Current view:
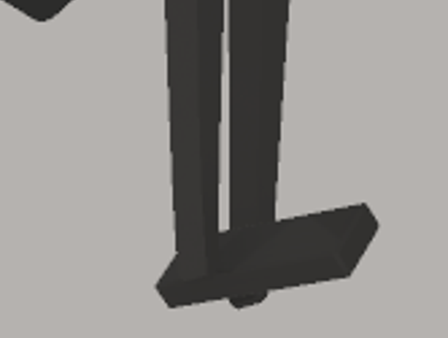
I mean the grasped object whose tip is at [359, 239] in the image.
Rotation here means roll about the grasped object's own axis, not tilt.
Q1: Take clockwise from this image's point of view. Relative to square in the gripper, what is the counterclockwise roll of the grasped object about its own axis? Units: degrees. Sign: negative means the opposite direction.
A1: -31
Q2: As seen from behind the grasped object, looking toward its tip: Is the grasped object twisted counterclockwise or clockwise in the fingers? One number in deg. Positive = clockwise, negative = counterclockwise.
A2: -31
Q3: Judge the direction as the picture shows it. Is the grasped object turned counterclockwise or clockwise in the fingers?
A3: Clockwise
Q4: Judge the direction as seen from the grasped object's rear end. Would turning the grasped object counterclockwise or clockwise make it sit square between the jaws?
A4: Clockwise
